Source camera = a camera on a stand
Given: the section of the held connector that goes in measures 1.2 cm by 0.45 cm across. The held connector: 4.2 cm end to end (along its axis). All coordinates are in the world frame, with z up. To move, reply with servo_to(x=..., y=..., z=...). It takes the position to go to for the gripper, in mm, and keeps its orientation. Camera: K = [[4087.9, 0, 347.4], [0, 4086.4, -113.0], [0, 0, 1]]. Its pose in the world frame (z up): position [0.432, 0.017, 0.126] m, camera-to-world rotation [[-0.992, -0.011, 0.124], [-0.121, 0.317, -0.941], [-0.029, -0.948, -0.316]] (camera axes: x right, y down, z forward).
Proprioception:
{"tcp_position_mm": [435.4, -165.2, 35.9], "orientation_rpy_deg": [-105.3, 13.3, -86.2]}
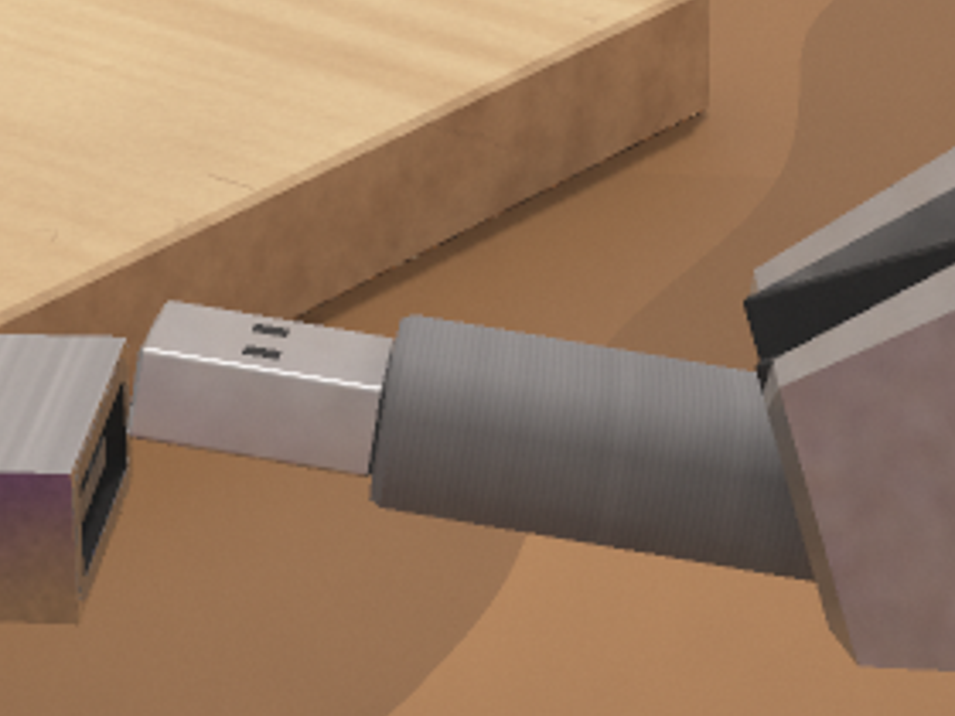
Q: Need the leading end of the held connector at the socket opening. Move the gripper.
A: servo_to(x=437.8, y=-164.9, z=29.9)
